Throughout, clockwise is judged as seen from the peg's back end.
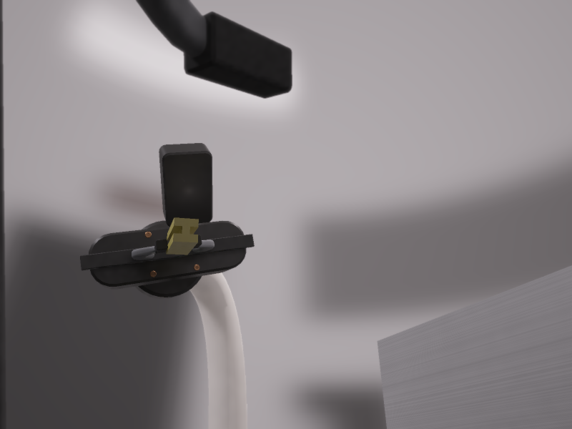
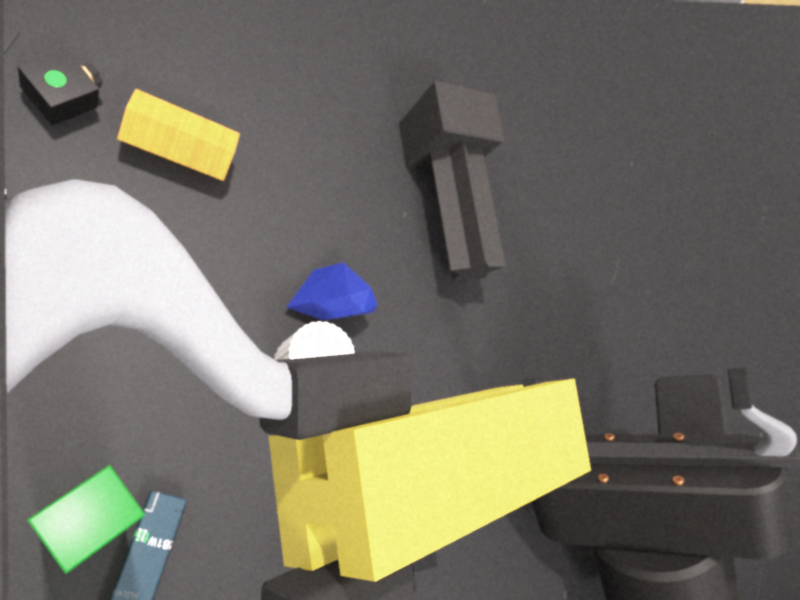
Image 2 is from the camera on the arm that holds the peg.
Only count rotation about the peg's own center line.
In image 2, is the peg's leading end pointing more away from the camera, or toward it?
Away
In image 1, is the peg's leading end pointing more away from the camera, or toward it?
Toward
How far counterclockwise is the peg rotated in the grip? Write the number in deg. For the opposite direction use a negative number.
10
